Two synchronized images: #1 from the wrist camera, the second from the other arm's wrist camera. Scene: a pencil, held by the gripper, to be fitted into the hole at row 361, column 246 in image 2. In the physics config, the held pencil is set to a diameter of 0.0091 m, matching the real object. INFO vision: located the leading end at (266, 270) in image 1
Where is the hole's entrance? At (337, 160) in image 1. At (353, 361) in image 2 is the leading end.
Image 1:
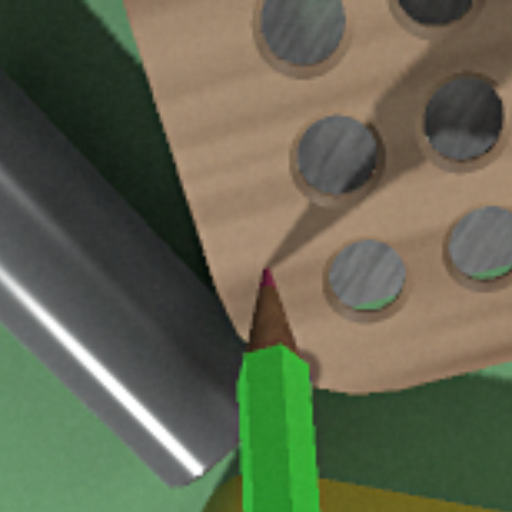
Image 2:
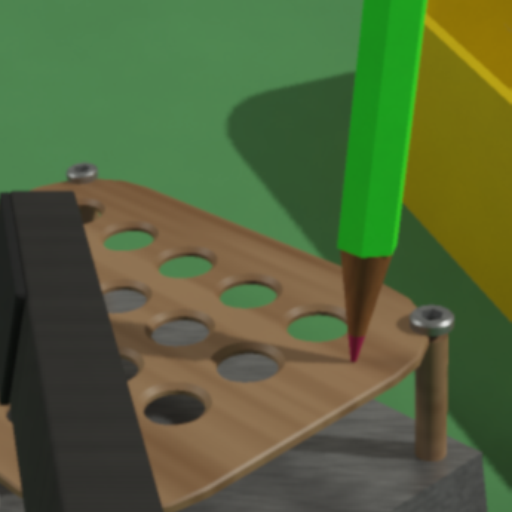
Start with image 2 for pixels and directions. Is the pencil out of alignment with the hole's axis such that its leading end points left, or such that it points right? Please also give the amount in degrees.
7 deg left

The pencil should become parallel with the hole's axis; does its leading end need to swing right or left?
Right

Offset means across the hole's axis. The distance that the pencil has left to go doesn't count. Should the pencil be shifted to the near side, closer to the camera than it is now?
No

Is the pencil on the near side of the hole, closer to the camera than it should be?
Yes

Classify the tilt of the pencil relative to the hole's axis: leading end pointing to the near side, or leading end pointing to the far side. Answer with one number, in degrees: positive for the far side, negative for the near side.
-6

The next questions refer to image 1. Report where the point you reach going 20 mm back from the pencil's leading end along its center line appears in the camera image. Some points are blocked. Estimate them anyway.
(272, 373)

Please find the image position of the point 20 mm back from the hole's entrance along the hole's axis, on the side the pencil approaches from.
(342, 238)

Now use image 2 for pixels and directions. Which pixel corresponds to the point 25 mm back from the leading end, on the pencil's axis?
(370, 217)

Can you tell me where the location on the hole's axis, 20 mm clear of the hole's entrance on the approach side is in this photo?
(239, 257)

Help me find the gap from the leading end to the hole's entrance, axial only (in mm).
0.2

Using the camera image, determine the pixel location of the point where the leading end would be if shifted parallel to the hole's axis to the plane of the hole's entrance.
(353, 362)

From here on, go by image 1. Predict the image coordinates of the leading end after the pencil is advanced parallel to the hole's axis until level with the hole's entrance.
(266, 269)

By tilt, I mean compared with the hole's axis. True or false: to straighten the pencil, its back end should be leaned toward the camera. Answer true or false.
true

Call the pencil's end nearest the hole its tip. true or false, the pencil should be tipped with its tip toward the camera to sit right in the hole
false
